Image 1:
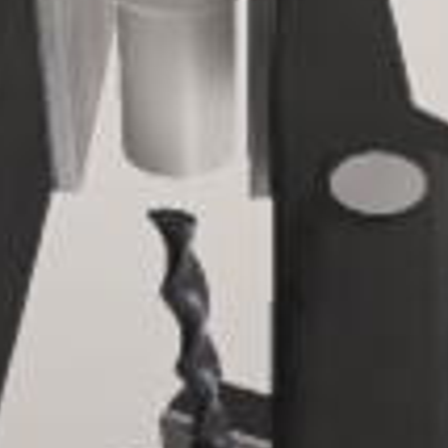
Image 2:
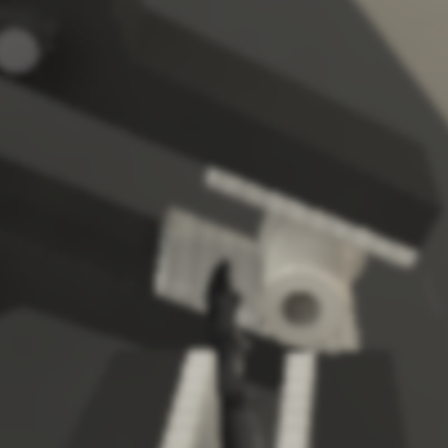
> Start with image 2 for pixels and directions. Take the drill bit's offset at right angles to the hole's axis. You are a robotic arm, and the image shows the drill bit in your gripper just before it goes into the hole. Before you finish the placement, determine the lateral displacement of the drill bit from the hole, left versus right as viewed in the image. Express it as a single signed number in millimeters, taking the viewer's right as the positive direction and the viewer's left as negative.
-8.8 mm
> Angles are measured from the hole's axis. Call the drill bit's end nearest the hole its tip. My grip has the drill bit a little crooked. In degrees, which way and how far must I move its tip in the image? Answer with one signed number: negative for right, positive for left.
-10°
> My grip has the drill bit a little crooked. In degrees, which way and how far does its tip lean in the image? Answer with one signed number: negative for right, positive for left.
10°
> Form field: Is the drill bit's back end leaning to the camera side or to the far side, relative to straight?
The back end leans 3° to the camera side.
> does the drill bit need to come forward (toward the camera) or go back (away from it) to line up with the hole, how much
back, 1.8 mm
